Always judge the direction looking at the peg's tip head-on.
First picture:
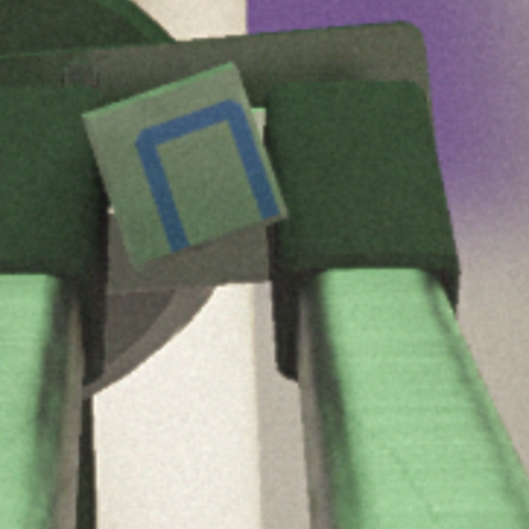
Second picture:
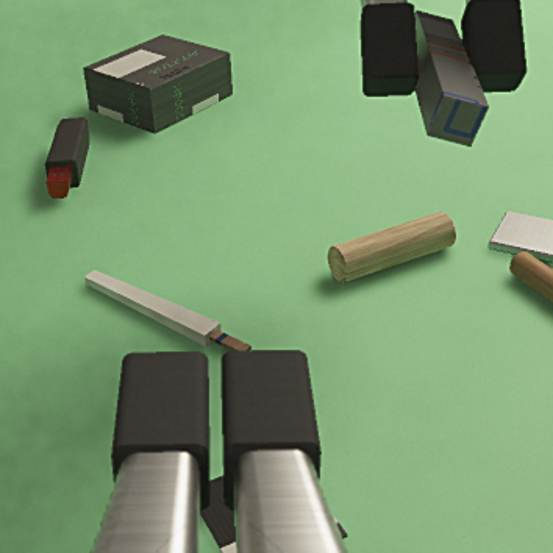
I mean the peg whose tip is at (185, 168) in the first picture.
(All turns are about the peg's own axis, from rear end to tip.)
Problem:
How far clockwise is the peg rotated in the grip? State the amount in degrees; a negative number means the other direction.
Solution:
18
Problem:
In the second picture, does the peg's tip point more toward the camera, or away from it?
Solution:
Toward
